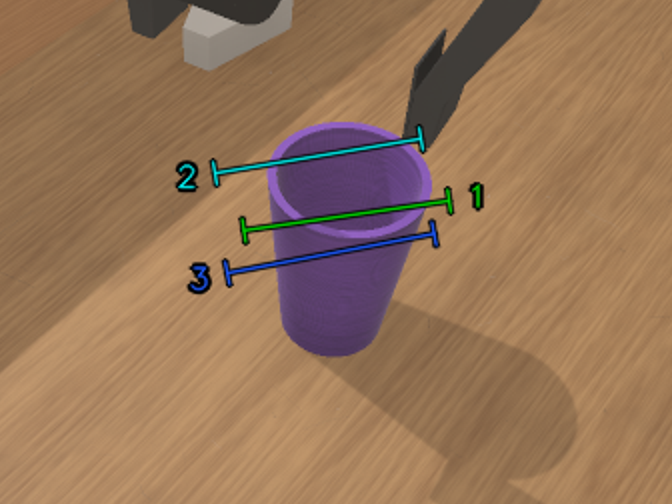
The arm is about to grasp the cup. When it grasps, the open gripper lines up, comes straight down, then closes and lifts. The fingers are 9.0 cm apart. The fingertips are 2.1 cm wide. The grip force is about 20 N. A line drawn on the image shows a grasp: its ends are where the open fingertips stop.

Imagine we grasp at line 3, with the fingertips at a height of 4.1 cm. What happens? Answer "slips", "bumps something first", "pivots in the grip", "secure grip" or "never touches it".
secure grip
